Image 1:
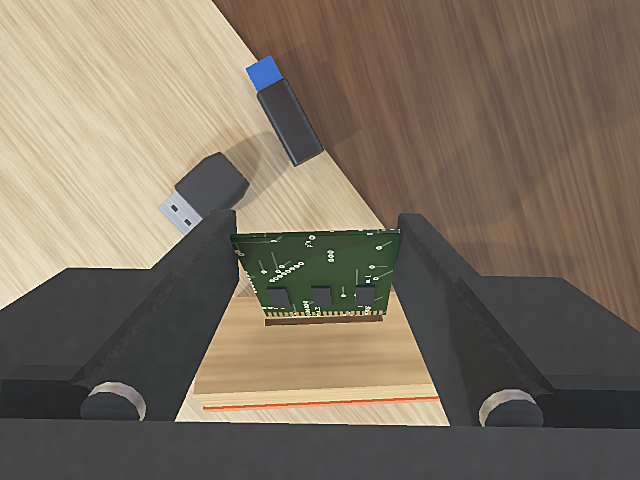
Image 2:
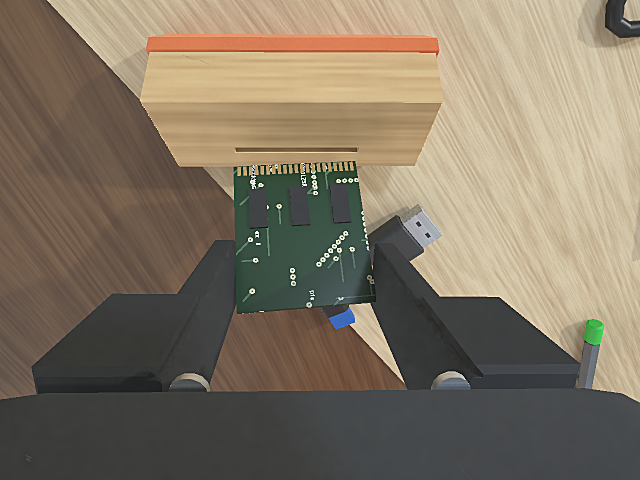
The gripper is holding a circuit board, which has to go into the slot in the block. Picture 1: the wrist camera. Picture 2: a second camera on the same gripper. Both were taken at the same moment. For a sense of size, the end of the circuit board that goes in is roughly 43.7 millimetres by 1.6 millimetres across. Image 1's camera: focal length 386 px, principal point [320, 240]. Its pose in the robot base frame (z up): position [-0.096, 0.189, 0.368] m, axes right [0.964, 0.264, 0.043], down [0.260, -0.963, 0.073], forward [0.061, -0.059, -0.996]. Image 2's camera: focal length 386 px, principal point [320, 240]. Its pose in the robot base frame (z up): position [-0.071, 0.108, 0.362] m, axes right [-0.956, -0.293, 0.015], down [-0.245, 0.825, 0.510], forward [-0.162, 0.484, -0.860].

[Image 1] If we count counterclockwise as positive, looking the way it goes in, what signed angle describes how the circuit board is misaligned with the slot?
-3°

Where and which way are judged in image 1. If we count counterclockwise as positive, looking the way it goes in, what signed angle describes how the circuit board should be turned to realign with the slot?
3°

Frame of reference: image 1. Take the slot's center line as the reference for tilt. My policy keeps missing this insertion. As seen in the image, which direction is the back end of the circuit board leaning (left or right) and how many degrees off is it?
Left, 5 degrees

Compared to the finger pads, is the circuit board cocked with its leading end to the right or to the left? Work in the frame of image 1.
right
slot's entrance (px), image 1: [324, 319]
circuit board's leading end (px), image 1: [325, 313]
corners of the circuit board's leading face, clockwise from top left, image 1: [267, 312], [384, 310], [385, 314], [267, 316]
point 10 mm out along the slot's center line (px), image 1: [324, 309]
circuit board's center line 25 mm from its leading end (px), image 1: [320, 282]
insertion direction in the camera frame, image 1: [-0.02, 0.55, 0.84]
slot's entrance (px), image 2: [296, 150]
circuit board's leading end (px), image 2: [295, 164]
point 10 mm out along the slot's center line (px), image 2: [296, 174]
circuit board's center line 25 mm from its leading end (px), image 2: [301, 228]
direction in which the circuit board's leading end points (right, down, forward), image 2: [-0.10, -0.93, 0.36]
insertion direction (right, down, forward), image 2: [-0.01, -0.93, 0.37]
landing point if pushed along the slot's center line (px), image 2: [295, 150]
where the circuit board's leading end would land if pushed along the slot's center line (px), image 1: [325, 320]

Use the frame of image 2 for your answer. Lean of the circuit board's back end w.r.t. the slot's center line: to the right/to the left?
right

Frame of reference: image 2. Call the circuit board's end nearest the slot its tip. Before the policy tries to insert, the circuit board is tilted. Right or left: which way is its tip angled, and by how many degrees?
Left, 5 degrees
